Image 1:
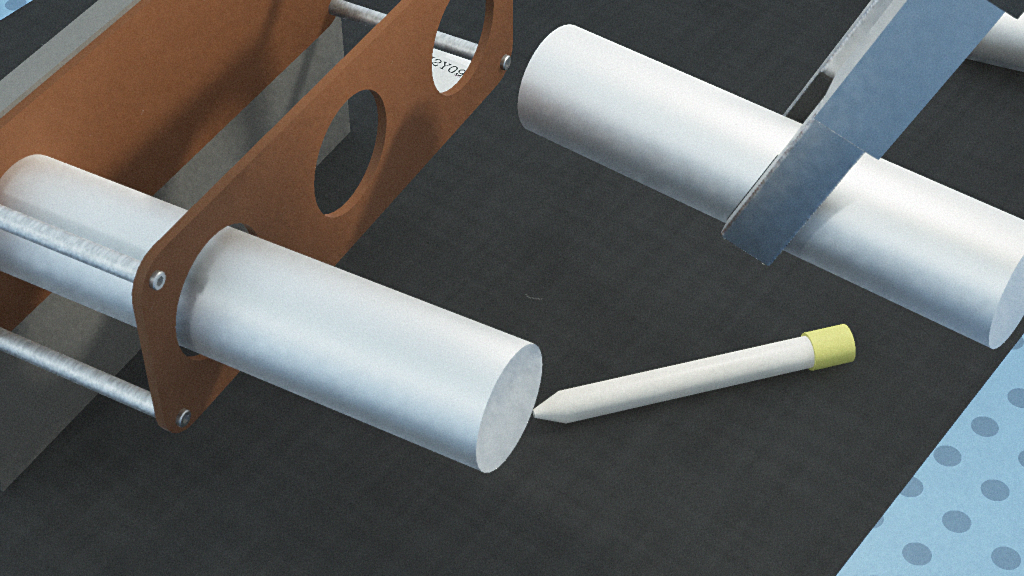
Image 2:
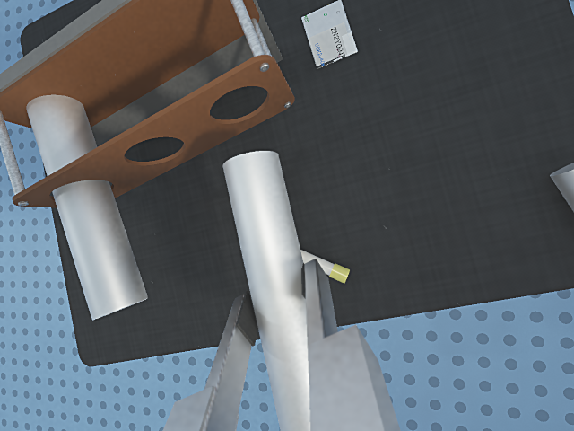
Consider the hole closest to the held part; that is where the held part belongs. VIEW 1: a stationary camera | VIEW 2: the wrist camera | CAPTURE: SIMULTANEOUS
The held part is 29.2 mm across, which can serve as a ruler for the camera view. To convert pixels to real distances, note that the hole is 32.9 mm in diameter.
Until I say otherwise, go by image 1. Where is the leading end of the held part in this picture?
[552, 78]
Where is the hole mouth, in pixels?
[463, 35]
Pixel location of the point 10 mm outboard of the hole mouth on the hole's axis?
[496, 46]
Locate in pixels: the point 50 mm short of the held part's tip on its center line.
[716, 152]
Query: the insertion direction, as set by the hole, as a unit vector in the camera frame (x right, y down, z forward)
[-0.88, -0.33, 0.35]
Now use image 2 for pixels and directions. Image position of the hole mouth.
[240, 106]
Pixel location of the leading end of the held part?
[250, 161]
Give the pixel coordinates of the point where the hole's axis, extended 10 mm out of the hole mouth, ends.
[246, 123]
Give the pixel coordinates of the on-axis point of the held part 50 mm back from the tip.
[272, 255]
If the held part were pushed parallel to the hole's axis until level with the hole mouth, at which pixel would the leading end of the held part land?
[231, 111]
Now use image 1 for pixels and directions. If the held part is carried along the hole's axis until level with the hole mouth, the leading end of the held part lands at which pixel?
[453, 46]
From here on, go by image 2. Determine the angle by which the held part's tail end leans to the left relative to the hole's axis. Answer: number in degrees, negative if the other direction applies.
9
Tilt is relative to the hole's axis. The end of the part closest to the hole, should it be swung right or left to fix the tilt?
It should be swung left.
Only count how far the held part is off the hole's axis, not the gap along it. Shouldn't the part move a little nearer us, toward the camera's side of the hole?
Yes
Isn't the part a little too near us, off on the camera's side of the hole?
No
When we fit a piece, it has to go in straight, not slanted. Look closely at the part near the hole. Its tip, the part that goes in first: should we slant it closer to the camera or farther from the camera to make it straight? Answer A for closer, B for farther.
B
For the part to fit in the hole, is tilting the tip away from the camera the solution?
Yes
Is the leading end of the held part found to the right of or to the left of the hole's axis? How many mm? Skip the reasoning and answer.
Left, 5.4 mm
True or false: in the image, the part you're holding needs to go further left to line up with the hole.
False
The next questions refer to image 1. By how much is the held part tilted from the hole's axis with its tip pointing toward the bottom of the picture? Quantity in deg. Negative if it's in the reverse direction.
-5
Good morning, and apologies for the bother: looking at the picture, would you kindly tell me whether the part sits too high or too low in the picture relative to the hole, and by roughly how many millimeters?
Too low, by 3.4 mm
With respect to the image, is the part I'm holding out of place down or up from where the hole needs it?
down
